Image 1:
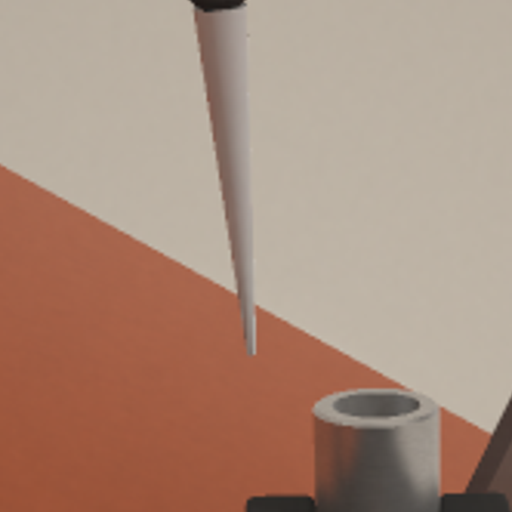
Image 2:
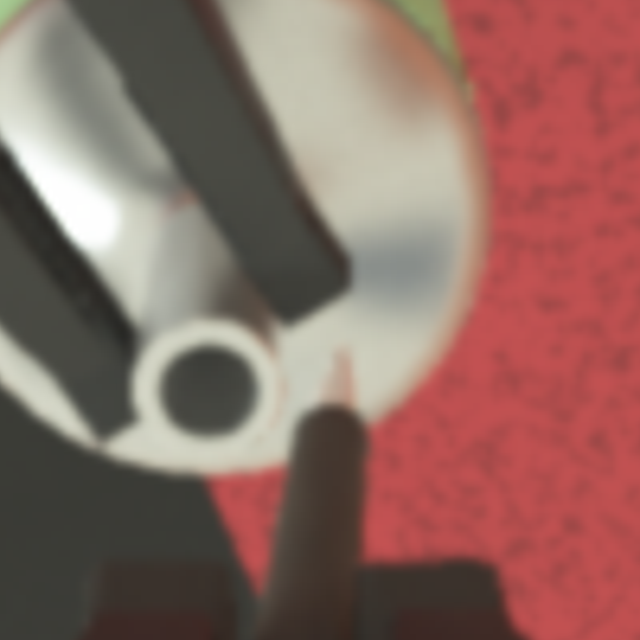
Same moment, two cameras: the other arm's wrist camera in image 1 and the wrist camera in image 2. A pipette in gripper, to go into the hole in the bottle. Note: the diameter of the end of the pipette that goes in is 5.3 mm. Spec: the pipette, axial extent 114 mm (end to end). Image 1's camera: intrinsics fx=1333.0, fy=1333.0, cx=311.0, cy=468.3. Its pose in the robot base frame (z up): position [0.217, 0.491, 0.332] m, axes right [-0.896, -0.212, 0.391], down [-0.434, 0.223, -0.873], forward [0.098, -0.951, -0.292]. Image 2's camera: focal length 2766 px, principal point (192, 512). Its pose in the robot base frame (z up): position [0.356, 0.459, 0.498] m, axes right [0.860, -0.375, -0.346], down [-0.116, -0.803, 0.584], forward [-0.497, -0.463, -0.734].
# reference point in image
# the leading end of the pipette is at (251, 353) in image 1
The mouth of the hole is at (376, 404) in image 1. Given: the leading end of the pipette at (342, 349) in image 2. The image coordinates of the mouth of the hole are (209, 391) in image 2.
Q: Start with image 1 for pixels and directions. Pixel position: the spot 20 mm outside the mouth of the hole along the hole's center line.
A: (374, 226)
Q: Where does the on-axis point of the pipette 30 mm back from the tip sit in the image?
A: (226, 82)
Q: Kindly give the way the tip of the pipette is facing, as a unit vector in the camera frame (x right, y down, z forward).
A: [0.06, 0.87, 0.48]
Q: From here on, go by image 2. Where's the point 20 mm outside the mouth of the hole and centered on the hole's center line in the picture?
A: (207, 472)
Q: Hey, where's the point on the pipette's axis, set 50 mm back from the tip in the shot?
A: (326, 474)
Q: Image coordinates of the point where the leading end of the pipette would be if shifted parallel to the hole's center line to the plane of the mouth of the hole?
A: (340, 327)
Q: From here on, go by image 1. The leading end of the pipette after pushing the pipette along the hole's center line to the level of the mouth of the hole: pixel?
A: (253, 403)
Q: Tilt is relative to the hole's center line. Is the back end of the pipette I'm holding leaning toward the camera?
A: Yes.
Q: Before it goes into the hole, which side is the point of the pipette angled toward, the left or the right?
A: It's angled toward the right.
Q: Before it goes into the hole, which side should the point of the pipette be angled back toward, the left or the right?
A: It should be angled back toward the left.
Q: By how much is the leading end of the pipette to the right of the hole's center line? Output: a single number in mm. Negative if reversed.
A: -13.9
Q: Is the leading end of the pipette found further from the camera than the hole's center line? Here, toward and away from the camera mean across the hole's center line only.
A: yes
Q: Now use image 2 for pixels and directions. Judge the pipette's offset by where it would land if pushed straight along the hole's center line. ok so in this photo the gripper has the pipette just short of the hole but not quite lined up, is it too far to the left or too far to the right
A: too far to the right
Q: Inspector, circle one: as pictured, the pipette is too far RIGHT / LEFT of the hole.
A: Right
